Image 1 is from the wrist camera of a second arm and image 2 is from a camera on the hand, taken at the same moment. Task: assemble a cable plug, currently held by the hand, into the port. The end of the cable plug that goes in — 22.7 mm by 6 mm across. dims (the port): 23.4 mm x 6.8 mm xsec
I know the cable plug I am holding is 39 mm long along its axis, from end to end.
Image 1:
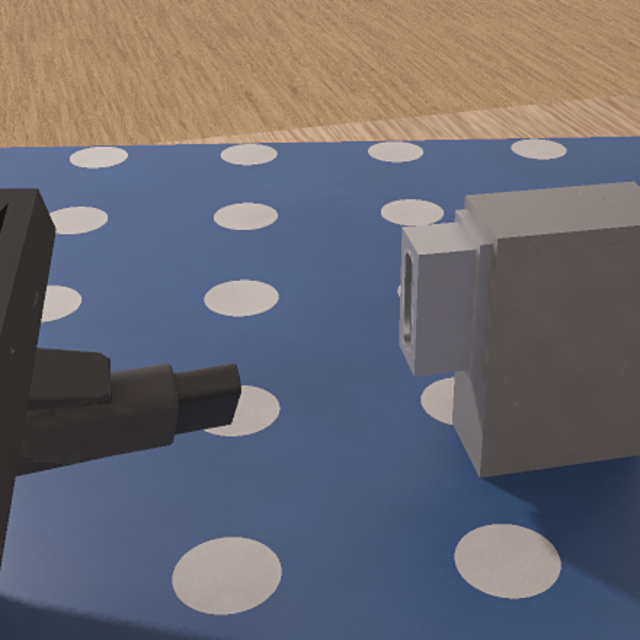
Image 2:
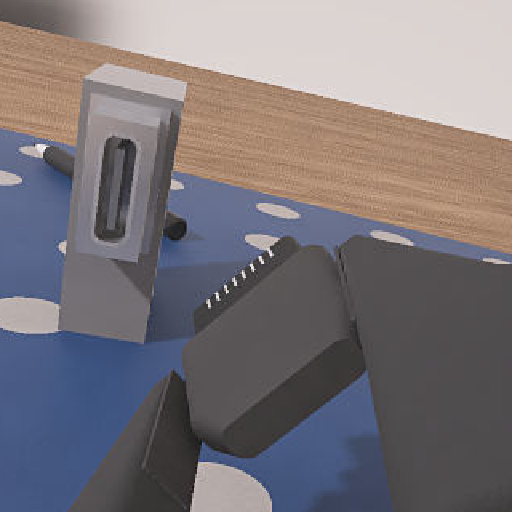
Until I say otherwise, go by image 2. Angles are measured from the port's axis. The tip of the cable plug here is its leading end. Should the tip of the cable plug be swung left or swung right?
It should be swung right.

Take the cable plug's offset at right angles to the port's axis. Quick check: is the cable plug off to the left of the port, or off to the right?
It's off to the right.

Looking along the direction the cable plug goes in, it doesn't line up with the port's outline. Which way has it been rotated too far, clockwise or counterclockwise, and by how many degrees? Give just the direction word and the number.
clockwise 38.2

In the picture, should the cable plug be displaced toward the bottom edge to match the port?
No
